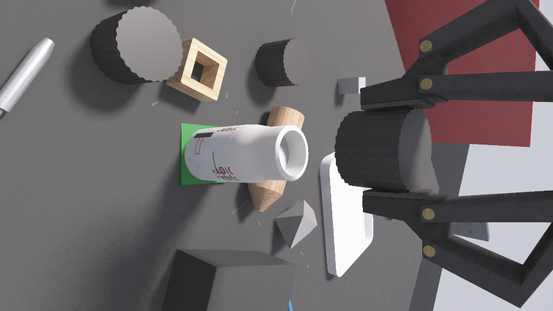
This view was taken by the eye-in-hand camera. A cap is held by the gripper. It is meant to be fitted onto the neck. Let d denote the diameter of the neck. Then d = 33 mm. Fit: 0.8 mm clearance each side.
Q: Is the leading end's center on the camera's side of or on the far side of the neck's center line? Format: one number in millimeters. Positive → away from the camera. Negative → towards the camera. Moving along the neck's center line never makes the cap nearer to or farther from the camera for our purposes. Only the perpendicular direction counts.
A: 0

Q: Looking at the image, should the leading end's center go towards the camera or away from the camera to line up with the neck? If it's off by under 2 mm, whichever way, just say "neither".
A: neither

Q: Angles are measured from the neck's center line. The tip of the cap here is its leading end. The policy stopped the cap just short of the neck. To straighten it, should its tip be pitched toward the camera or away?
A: Its tip should be pitched toward the camera.

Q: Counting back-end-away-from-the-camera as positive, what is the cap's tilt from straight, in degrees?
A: -5.1 degrees
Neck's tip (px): [293, 153]
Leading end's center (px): [355, 148]
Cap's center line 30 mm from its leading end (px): [414, 150]
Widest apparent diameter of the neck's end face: 54 px
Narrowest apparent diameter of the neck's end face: 32 px
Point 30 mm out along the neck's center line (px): [339, 152]
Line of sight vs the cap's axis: 59.5°
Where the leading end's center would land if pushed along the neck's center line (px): [293, 150]
